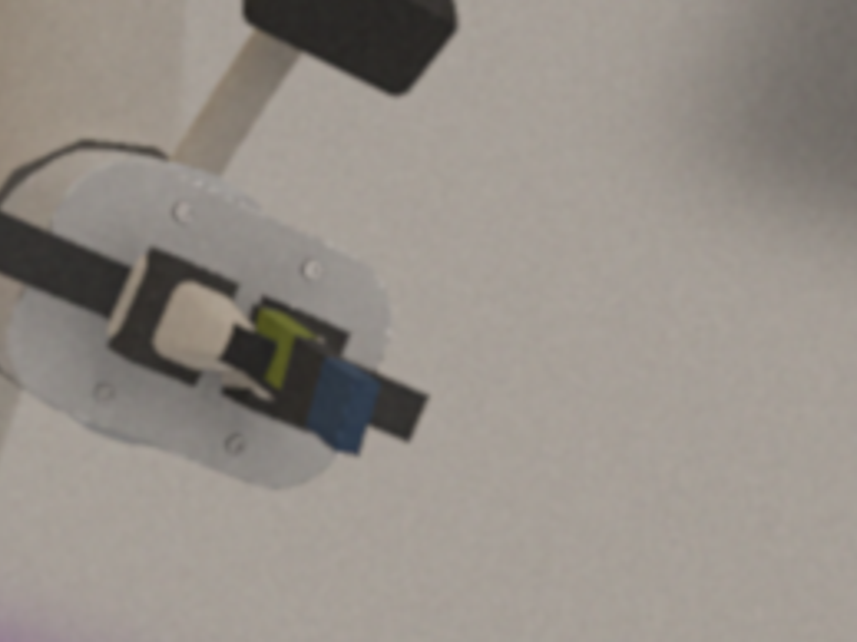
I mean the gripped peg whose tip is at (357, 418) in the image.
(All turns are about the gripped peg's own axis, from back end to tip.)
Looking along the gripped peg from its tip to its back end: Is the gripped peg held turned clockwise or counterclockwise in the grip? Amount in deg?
Counterclockwise, 11 degrees
